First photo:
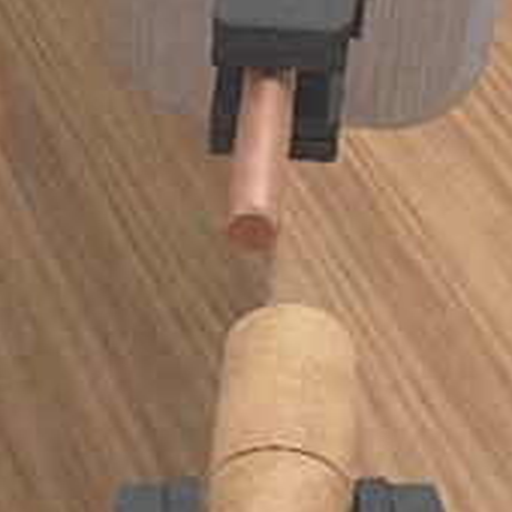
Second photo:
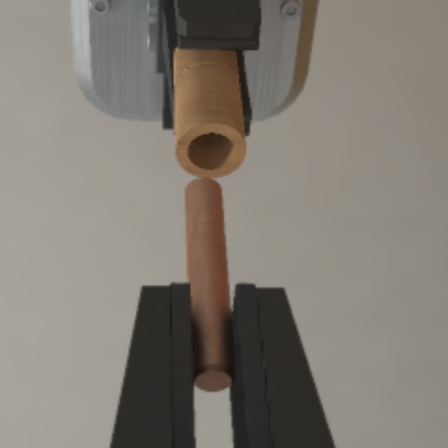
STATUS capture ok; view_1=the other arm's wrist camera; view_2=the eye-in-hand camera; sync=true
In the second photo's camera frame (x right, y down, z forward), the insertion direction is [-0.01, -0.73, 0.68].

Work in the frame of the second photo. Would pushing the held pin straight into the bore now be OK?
Not yet. Shift the held pin 1 mm to the right and 4 mm further from the camera. Then slide it straight in.

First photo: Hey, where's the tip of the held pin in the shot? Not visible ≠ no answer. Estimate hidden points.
(251, 231)

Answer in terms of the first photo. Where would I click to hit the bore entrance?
(290, 354)

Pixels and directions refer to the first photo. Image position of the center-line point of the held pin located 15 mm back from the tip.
(263, 130)

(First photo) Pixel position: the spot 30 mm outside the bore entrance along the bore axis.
(307, 135)

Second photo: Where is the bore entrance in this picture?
(211, 151)

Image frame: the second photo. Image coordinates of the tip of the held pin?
(203, 189)

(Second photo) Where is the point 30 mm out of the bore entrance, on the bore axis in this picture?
(221, 312)

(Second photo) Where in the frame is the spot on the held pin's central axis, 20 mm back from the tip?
(209, 307)

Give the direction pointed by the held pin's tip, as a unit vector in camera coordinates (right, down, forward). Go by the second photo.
[-0.01, -0.73, 0.68]

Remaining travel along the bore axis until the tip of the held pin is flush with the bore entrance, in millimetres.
13 mm

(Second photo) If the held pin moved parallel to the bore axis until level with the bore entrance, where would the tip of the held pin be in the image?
(200, 128)

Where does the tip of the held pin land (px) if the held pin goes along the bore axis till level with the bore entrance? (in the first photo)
(239, 332)

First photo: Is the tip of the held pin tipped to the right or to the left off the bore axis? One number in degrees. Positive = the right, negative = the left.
0
